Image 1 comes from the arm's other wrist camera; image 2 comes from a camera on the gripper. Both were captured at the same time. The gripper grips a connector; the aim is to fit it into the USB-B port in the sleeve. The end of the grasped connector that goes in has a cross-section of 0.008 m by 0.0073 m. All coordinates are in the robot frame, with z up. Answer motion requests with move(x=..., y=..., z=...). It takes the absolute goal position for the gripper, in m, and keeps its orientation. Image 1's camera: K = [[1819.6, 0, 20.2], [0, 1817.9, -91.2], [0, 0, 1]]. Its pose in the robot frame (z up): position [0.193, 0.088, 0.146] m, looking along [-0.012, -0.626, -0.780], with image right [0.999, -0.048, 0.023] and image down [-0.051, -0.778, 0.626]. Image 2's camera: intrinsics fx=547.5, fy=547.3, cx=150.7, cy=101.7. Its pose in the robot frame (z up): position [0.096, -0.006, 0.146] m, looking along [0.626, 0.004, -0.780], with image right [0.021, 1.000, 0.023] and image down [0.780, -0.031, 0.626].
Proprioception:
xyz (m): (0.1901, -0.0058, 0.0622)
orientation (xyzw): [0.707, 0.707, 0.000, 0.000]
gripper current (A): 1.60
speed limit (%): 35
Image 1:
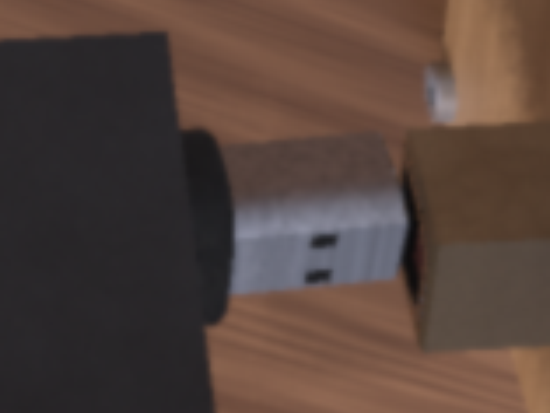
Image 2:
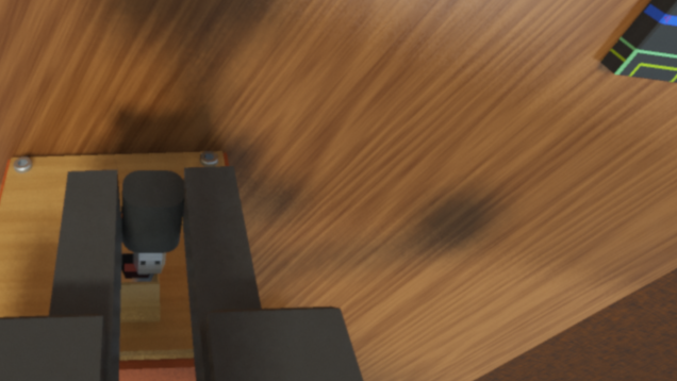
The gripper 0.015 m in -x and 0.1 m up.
move(x=0.1751, y=-0.0058, z=0.1622)
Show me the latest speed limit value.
35%
